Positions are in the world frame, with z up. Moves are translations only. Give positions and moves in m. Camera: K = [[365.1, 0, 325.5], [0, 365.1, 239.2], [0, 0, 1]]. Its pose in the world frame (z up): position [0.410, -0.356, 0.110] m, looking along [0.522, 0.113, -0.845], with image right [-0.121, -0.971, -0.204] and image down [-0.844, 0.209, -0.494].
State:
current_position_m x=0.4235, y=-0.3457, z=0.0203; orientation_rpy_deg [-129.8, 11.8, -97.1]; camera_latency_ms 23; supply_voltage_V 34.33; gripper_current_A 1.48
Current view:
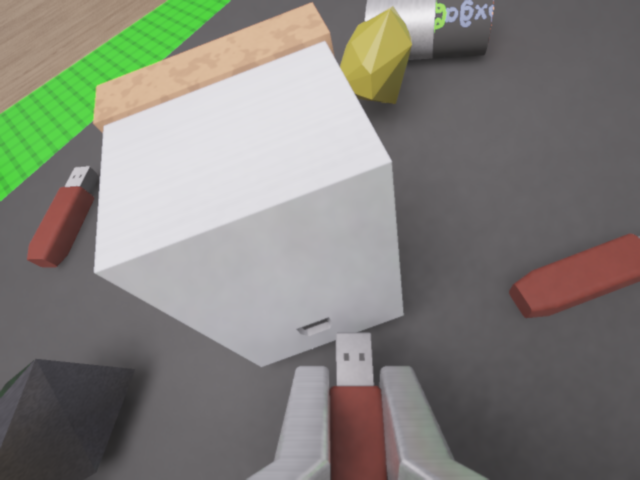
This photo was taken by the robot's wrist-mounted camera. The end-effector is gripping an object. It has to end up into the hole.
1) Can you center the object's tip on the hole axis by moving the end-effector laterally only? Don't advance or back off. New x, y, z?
x=0.4222, y=-0.3379, z=0.0210
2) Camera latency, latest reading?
23 ms
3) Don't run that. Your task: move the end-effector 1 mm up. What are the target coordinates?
x=0.4235, y=-0.3457, z=0.0213
